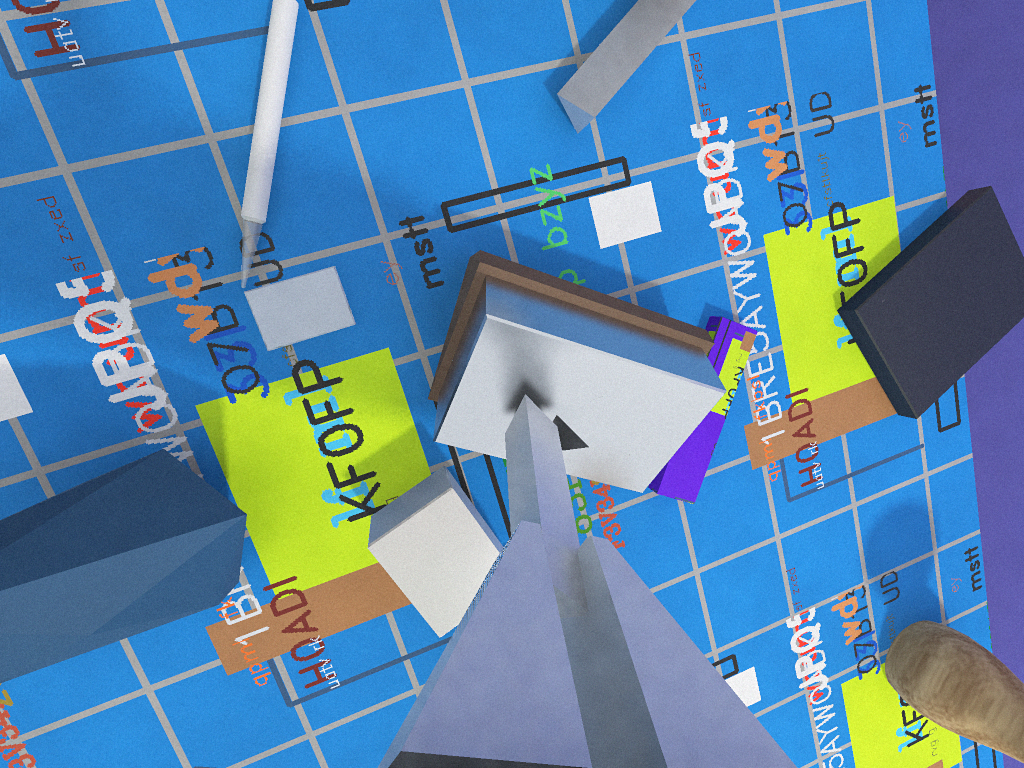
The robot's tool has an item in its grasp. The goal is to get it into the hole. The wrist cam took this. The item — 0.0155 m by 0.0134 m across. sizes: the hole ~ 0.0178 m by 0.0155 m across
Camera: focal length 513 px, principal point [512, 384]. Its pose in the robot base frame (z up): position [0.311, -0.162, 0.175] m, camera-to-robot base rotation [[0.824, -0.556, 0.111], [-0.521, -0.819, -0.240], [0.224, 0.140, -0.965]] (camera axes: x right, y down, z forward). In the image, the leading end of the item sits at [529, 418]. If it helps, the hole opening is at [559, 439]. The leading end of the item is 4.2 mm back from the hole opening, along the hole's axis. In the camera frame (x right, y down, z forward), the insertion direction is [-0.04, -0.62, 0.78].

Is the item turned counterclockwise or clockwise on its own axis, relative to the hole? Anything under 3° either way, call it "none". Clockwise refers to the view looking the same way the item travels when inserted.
none

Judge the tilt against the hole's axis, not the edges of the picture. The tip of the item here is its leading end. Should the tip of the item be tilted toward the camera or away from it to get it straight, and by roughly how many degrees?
Toward the camera, 2°

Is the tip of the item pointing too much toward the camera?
No

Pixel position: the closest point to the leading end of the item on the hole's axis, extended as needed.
[561, 449]

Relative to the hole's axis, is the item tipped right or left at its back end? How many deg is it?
right, 1°

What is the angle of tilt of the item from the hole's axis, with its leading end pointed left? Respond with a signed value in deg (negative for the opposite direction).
1

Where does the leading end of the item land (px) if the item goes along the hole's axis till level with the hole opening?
[528, 409]

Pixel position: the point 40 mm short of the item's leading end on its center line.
[543, 534]

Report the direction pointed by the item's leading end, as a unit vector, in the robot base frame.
[0.37, 0.32, -0.87]

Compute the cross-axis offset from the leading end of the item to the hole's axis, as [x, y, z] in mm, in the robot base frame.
[3.7, -15.1, -4.3]

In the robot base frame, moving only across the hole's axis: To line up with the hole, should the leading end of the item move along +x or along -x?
+x

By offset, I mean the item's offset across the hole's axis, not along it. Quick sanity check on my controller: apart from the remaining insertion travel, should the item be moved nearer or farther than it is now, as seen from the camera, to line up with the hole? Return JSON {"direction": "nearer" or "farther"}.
{"direction": "farther"}

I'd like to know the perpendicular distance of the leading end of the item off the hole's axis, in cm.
1.6 cm
